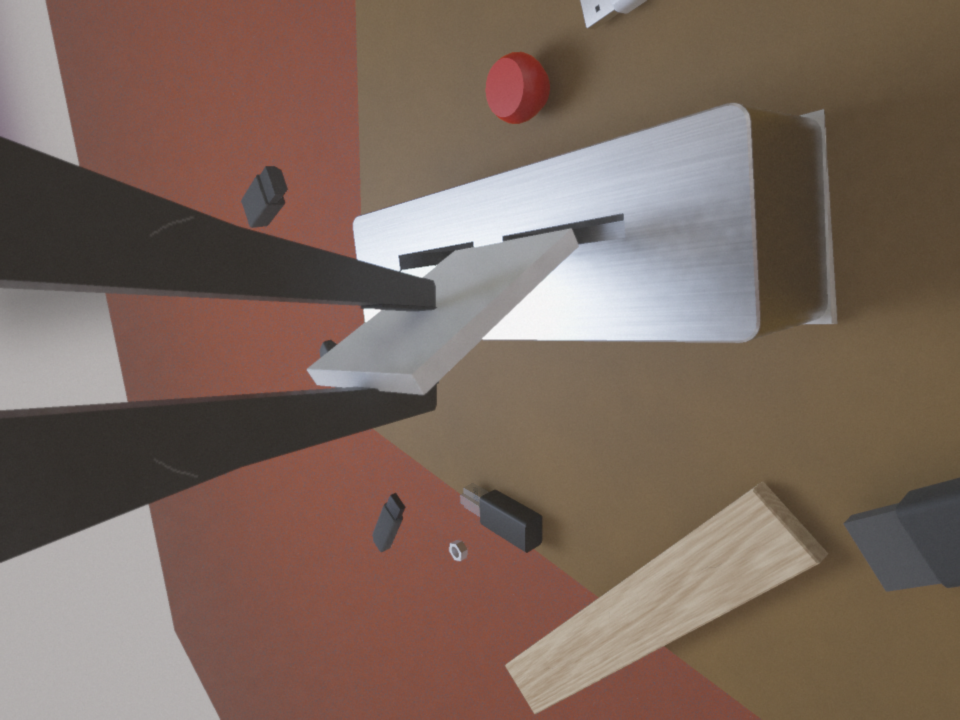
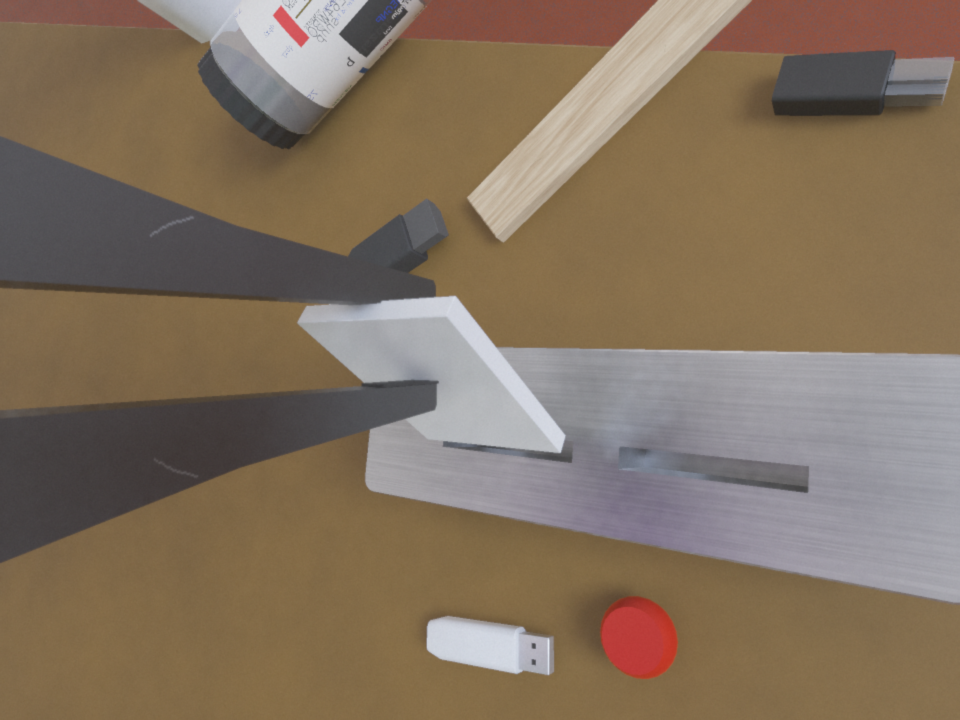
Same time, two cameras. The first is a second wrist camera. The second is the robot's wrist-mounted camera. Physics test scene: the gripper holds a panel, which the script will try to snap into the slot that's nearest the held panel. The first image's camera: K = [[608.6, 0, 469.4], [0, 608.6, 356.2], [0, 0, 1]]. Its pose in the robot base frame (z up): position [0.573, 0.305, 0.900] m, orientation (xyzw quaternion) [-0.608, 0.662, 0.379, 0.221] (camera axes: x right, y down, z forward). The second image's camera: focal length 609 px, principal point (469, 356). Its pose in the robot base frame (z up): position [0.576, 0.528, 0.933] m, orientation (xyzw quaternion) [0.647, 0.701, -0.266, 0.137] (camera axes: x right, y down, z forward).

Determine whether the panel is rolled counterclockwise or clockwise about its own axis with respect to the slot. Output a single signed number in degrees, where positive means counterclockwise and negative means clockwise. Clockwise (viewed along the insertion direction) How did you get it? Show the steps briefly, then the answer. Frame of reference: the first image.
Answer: Across its leading end, its midline runs from (507, 240) to (515, 256)
Matched to the slot, that would run from (507, 240) to (515, 256)
So it's rolled about 0°
Answer: 0
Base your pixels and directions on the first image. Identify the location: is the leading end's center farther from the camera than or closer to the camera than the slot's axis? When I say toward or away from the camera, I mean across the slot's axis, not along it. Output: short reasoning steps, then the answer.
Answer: The first image: leading end at (511, 248), slot at (557, 236)
The second image: leading end at (492, 437), slot at (503, 444)
Let g be the gap along the axis, d the offset away from the first image's camera, and s the offset downward in the first image
s ≈ 2.6 mm
In the first image it looks 13.2 mm out along the axis: 0.67 g + 0.75 d - 0.01 s = 13.2
In the second image it looks 3.5 mm out along the axis: 0.5 g - 0.86 d - 0.14 s = 3.5
Solving: g = 15.0 mm, d = 4.2 mm
Answer: farther
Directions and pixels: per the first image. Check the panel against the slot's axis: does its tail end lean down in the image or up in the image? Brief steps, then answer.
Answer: Leading end at (511, 248)
50 mm back along its center line: (395, 349)
If it were straight, that would be at (360, 259)
The difference has a component of 92.1 px down in the image
At about 4.13 px/mm, that's 92.1 / 4.13 = 22.3 mm
Its tail end leans asin(22.3 / 50) = 26° that way, so its leading end points up in the image
Answer: down
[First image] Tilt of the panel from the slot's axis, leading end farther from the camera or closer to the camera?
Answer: farther
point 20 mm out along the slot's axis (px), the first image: (509, 239)
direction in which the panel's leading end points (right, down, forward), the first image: [0.61, -0.59, 0.53]
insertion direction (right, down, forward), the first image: [0.76, -0.16, 0.63]
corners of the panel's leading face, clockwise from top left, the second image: (433, 424), (565, 436), (560, 453), (428, 439)
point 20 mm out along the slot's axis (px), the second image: (470, 443)
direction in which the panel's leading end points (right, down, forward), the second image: [0.48, 0.56, 0.68]
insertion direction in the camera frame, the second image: [0.54, 0.12, 0.83]
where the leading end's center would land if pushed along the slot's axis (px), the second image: (516, 438)
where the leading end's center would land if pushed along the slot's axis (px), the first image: (547, 245)
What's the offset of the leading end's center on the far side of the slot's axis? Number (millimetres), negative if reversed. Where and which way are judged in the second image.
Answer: -4.6
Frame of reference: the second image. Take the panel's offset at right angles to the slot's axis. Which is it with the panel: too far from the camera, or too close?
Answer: Too close to the camera, 4.6 mm.
